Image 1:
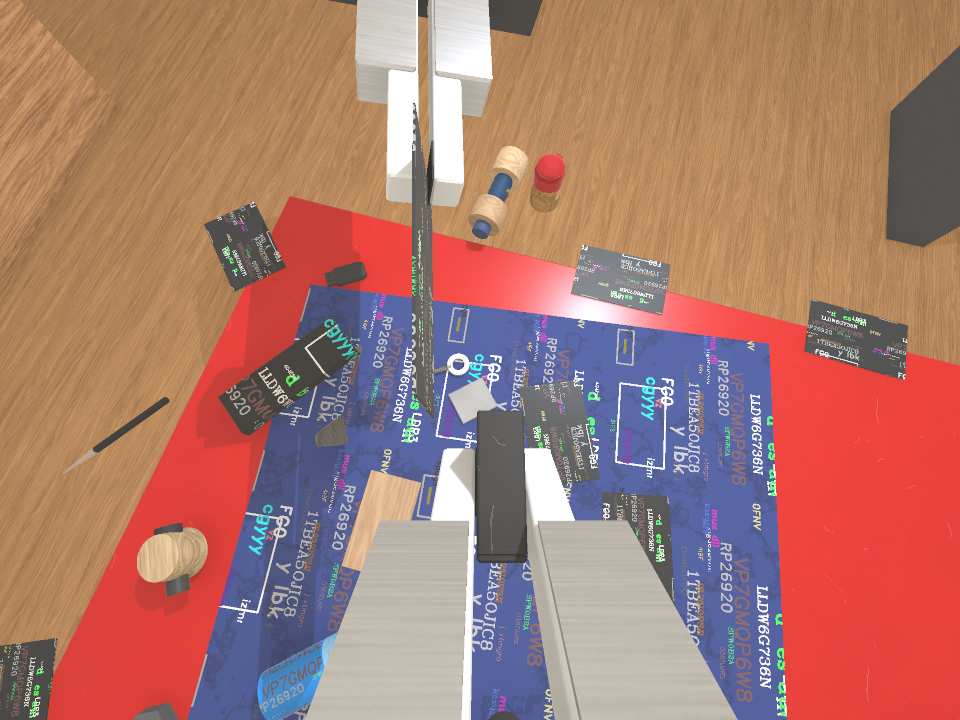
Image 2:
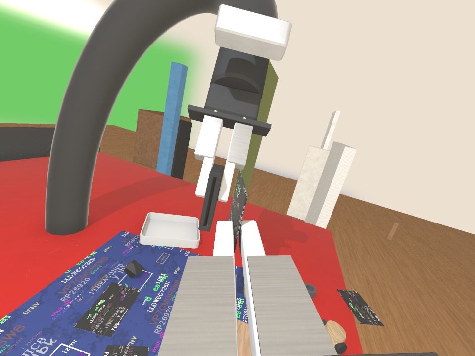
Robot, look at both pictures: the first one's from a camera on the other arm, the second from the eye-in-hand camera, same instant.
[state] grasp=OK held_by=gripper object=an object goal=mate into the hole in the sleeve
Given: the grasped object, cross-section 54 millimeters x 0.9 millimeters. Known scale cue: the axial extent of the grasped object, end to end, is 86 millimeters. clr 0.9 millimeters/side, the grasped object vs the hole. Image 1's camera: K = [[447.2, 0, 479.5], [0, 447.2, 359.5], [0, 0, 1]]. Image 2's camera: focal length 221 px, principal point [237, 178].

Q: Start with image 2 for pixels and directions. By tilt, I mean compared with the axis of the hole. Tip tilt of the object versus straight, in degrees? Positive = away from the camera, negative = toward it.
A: +3°
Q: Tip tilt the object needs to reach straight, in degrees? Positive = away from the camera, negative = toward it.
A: -3°
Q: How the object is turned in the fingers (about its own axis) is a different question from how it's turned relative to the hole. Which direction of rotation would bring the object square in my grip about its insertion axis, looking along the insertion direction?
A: Counterclockwise
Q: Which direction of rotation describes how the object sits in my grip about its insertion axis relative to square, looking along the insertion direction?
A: Clockwise
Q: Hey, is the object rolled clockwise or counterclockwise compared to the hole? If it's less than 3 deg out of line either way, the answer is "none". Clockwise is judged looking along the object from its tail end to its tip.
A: none
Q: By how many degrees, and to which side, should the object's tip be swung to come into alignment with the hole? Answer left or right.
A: 2 degrees, right
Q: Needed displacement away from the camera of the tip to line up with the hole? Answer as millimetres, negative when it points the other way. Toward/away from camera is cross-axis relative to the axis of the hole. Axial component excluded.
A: +15.6
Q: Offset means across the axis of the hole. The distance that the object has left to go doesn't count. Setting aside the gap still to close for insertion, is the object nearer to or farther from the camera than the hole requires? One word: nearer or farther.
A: nearer
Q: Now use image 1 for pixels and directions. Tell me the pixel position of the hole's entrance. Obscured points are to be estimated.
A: [496, 427]
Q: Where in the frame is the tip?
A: [425, 408]
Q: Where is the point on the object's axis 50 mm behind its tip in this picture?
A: [424, 258]
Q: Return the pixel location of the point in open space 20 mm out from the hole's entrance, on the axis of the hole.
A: [495, 369]
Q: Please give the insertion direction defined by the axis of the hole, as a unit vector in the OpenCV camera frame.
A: [0.00, 0.96, -0.28]
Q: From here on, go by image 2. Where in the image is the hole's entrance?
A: [209, 202]
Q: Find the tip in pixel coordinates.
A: [234, 194]
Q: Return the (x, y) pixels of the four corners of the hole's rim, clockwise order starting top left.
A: [213, 177], [216, 177], [206, 227], [203, 226]
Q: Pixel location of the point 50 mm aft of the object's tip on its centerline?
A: [235, 214]
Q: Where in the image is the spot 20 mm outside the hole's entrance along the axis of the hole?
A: [207, 211]
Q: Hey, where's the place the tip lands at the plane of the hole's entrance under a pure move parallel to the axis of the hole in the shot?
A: [234, 193]
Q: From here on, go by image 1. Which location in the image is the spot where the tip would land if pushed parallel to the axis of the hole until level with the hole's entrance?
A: [425, 419]
